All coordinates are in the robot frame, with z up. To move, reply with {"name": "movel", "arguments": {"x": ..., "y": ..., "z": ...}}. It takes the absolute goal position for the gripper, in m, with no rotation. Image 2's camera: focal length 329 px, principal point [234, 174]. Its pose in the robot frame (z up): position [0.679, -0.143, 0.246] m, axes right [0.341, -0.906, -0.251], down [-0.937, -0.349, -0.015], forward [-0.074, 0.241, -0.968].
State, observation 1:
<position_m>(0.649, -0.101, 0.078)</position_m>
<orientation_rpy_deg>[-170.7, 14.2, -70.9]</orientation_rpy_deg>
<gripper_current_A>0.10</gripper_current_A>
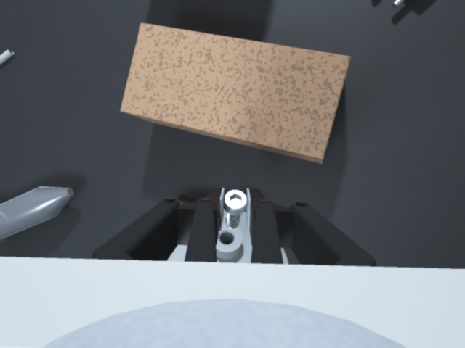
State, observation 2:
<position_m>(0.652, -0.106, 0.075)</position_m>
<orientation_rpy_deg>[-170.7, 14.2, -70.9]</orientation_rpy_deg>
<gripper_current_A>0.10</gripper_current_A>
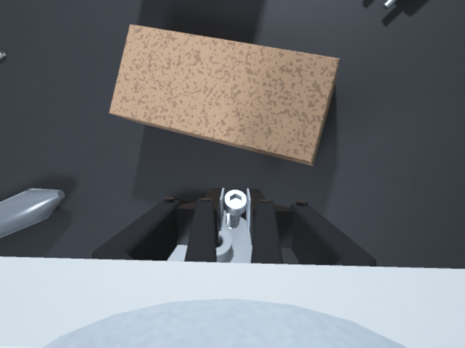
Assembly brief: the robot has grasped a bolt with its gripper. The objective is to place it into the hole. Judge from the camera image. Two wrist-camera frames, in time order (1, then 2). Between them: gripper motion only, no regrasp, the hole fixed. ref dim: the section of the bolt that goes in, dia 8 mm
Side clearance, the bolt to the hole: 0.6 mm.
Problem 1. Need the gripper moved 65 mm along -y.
{"name": "movel", "arguments": {"x": 0.652, "y": -0.171, "z": 0.075}}
